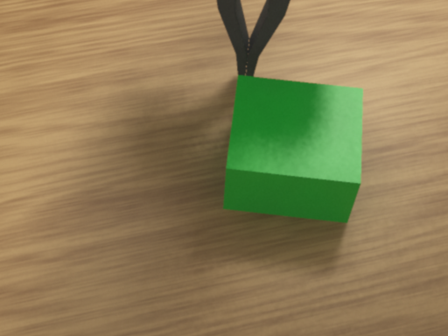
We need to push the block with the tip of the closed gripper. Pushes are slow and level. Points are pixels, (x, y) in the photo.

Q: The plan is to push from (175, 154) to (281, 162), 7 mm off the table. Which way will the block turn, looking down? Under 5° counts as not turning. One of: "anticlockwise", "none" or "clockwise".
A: none
